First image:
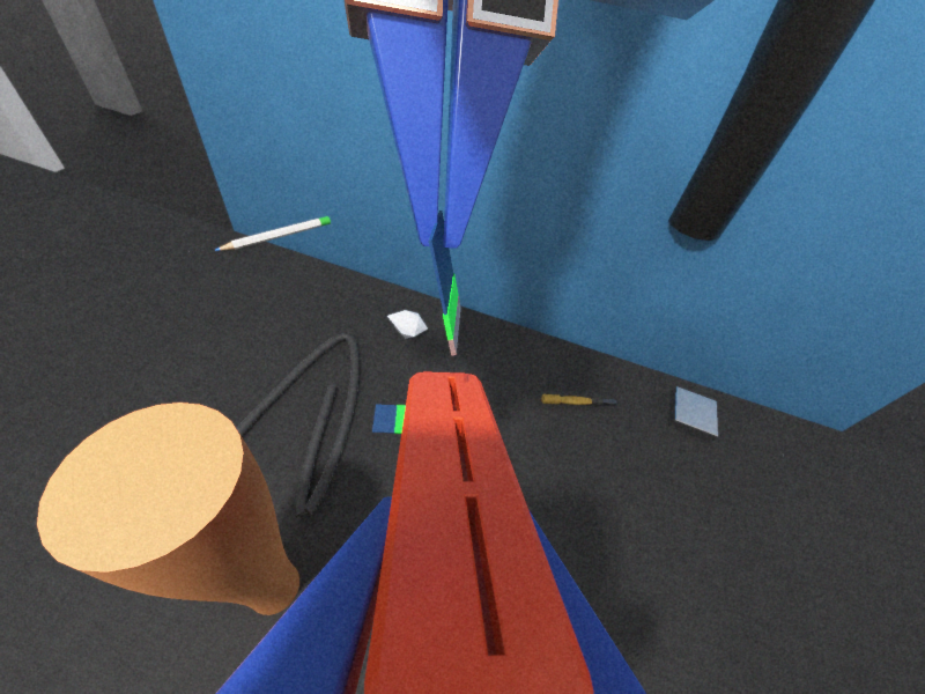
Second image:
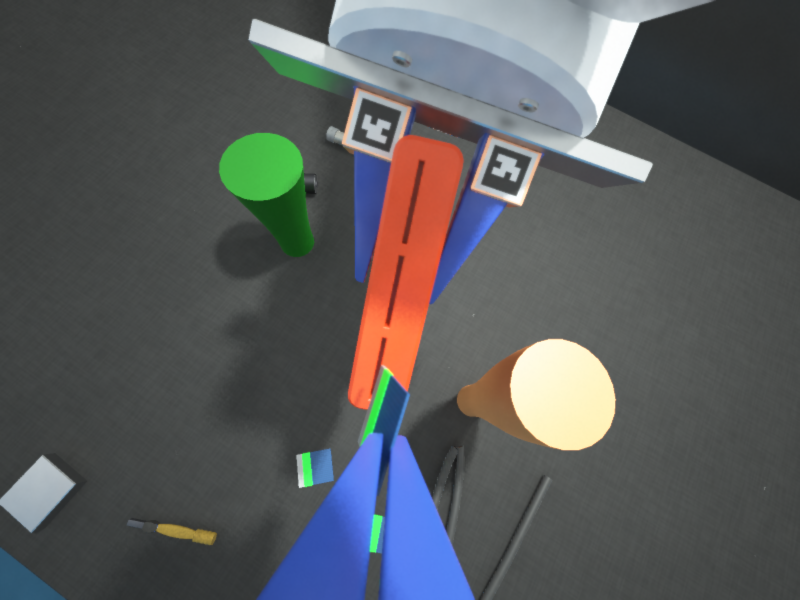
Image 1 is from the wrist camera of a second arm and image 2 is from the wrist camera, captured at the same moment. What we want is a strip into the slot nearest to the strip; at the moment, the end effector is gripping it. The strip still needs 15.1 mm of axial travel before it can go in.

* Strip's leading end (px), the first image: [456, 329]
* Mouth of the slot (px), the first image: [454, 391]
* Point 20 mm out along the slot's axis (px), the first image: [458, 311]
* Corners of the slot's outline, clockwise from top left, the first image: [448, 376], [454, 377], [460, 410], [453, 410]
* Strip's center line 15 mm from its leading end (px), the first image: [445, 271]
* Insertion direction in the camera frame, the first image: [-0.06, 0.97, 0.23]
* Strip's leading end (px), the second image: [371, 403]
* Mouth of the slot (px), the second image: [377, 370]
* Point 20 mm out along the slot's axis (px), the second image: [370, 406]
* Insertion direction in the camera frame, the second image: [0.02, -0.29, 0.96]
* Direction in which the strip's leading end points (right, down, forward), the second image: [-0.27, -0.05, 0.96]
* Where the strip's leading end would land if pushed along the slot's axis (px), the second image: [376, 376]
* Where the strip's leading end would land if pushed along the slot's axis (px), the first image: [453, 388]
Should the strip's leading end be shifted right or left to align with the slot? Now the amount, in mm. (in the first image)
0 mm
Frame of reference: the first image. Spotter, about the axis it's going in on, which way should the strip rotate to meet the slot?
Counterclockwise
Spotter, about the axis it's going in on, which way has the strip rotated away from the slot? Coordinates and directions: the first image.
Clockwise
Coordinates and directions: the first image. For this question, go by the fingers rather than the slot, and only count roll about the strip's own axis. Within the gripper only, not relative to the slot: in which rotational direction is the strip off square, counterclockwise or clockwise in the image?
Clockwise
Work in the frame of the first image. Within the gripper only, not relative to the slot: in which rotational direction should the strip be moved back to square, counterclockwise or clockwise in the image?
Counterclockwise
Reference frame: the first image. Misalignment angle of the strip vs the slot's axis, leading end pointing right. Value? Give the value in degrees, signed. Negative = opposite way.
+12.5
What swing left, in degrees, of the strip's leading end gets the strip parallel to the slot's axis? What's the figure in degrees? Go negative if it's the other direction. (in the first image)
+12.5
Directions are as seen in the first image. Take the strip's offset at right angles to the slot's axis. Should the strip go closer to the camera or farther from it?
Closer
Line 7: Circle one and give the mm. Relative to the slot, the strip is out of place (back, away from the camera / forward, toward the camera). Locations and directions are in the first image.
Back, away from the camera, 2 mm
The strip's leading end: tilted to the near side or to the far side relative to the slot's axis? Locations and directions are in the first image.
Far side
